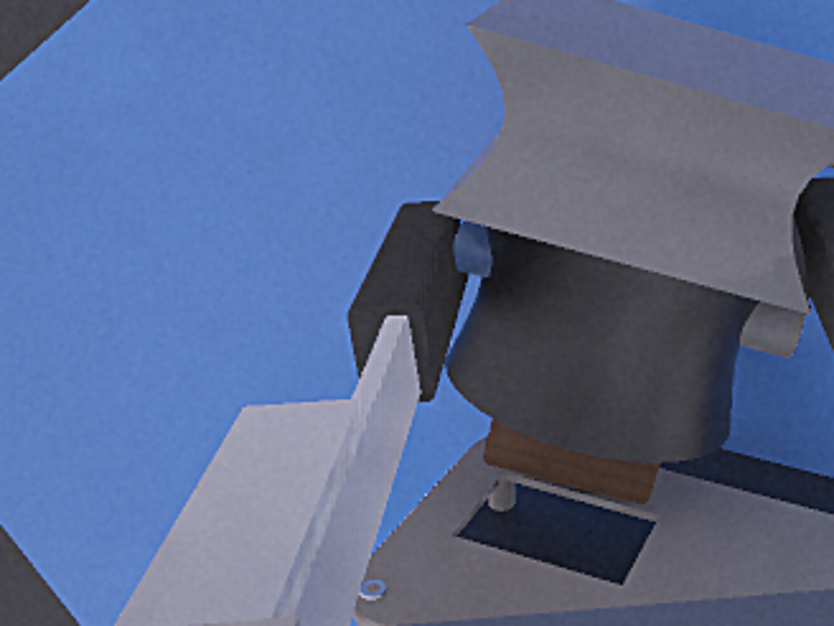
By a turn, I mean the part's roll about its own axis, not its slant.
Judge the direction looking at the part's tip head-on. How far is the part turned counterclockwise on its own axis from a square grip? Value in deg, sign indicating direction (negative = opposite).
8

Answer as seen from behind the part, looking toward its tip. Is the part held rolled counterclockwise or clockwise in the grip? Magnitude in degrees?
clockwise, 8°

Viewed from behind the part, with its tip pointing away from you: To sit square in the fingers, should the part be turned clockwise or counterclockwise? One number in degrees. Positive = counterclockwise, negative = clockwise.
8
